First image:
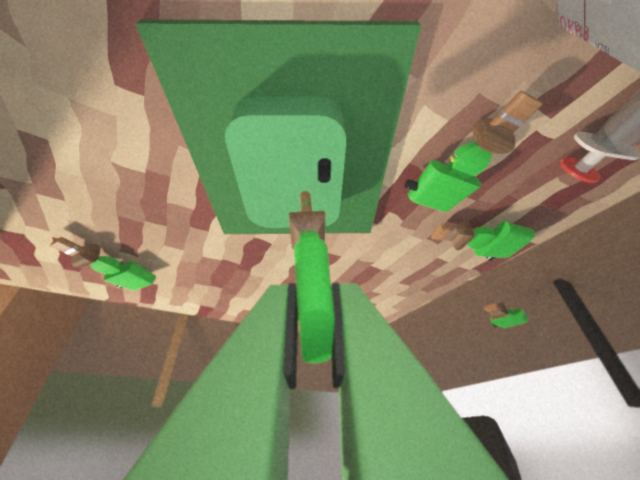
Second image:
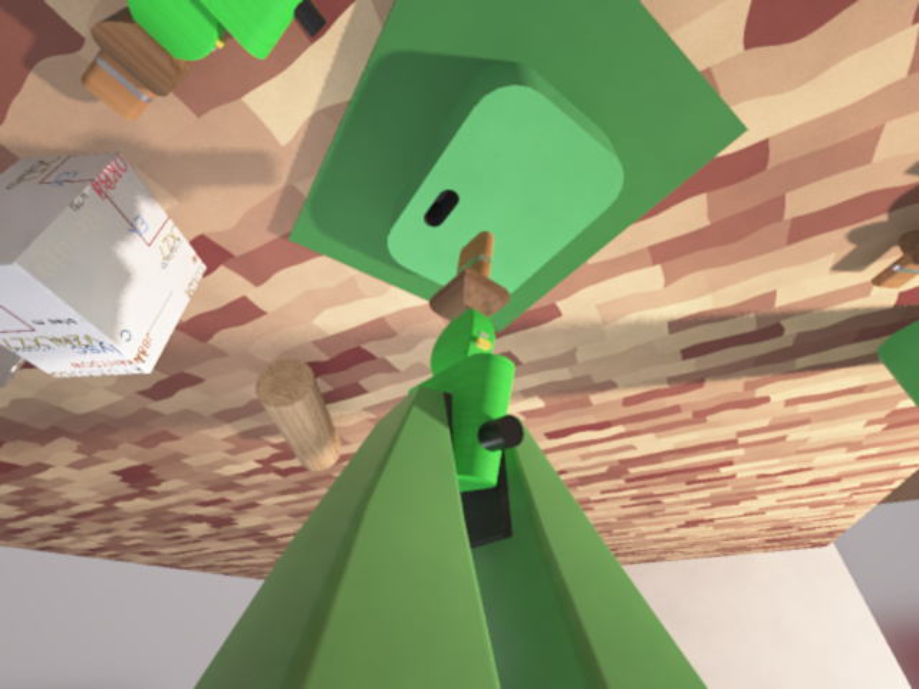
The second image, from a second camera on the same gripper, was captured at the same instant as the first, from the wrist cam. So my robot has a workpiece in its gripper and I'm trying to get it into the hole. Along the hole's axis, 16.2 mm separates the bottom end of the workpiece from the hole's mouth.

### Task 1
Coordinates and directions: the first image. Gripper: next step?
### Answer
Tilt the workpiece's rear end 3.8° to the left and 9.9° further from the camera, pivoting on its tip. Shift the workpiece 9.2 mm to the right and 5.1 mm nearer to the camera. Then push it straight in.
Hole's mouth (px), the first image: [324, 171]
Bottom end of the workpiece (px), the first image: [305, 202]
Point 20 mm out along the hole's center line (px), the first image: [325, 199]
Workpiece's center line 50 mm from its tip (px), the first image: [312, 288]
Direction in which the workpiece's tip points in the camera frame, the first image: [-0.09, -0.67, 0.74]
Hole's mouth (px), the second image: [441, 209]
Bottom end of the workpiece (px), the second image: [476, 244]
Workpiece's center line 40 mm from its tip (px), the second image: [458, 365]
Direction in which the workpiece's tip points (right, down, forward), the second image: [0.13, -0.84, 0.52]
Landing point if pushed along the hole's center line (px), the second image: [474, 211]
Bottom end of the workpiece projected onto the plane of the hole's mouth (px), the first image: [305, 179]
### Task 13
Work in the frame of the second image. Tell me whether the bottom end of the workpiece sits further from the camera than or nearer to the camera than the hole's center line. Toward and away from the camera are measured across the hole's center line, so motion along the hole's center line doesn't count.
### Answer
Further
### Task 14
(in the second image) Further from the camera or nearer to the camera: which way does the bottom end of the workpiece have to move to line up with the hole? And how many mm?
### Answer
Nearer, 1.3 mm
